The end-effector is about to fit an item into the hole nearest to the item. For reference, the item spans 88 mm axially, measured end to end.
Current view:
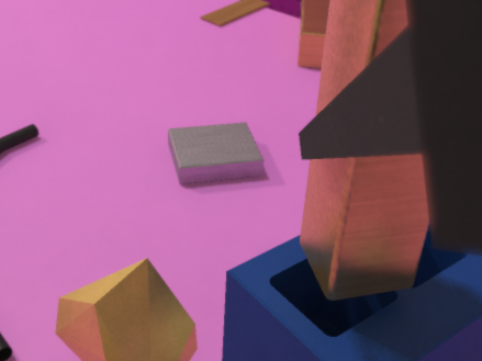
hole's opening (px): (333, 288)
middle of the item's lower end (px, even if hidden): (354, 264)
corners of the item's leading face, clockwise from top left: (300, 241), (377, 231), (411, 287), (328, 300)
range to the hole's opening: 17.2 cm
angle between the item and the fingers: 53 deg
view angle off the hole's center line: 46 deg
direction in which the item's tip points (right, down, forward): [-0.07, 0.81, 0.59]
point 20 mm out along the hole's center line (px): (344, 222)
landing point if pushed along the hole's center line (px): (351, 278)
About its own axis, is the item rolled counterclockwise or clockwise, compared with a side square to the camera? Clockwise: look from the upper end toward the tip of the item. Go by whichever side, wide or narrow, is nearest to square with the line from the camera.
counterclockwise
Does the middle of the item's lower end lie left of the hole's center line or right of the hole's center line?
right
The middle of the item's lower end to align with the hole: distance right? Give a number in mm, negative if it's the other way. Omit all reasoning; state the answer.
-4
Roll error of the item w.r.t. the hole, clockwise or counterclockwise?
clockwise
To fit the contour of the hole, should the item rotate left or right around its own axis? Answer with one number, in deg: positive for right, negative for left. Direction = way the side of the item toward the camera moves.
23
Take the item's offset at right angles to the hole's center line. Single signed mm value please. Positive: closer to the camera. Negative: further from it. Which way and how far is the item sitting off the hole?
-5
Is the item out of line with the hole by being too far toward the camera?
No
